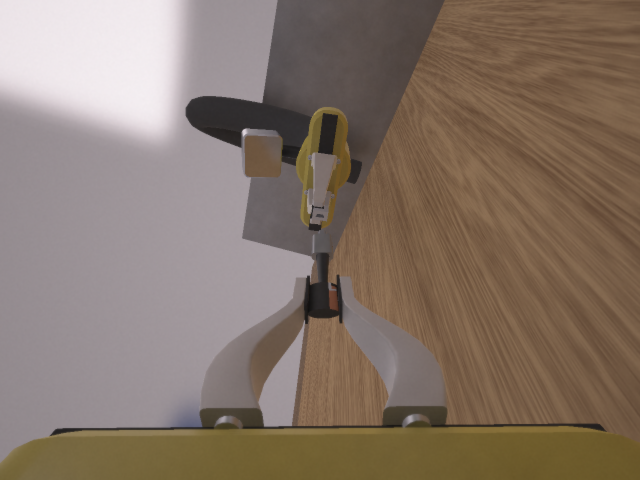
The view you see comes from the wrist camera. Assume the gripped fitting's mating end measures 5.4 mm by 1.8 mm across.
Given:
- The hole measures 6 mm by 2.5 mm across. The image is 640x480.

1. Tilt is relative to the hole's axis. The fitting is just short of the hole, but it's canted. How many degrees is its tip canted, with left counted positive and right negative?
+2°
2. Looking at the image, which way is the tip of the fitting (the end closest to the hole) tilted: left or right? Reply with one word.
left
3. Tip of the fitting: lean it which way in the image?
Right
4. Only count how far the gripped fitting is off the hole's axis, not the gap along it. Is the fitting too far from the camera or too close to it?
Too far from the camera, by 1 mm.
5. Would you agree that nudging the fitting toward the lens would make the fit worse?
No
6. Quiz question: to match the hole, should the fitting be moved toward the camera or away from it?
Toward it
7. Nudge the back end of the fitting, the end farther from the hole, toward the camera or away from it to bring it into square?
Away from it
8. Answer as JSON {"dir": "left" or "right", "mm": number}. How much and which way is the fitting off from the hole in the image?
{"dir": "right", "mm": 2}
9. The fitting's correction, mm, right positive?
-2 mm
